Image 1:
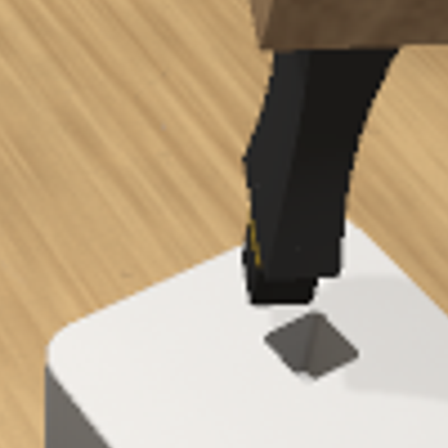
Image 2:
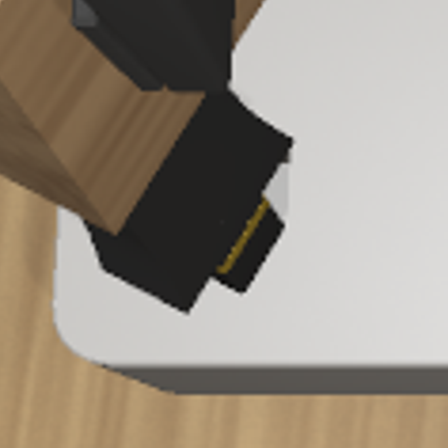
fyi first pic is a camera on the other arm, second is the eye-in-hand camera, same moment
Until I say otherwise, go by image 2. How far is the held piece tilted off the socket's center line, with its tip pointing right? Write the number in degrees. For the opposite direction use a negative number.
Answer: -3
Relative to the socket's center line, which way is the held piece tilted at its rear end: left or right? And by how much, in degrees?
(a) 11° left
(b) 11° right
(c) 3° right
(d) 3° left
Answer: c
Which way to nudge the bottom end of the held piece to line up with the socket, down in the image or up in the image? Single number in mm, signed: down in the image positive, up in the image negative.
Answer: -9
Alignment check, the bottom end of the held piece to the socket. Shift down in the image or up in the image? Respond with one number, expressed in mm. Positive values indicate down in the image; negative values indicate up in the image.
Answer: -9
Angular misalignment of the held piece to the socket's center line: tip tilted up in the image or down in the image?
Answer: Down
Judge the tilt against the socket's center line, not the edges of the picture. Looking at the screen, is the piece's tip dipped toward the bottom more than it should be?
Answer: Yes
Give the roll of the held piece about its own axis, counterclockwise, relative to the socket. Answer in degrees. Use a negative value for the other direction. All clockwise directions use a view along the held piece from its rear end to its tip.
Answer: -28
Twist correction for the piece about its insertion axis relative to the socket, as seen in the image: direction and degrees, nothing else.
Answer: counterclockwise 28°
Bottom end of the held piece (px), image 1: (276, 280)
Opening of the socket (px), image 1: (311, 346)
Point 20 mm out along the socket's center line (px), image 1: (333, 253)
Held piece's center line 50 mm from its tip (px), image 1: (330, 27)
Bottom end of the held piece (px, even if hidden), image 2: (230, 241)
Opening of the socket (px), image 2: (243, 177)
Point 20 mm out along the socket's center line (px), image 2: (192, 132)
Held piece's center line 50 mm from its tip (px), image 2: (103, 87)
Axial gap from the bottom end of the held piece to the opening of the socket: 6 mm
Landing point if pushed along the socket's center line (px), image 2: (245, 252)
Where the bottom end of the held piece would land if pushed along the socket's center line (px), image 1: (271, 308)
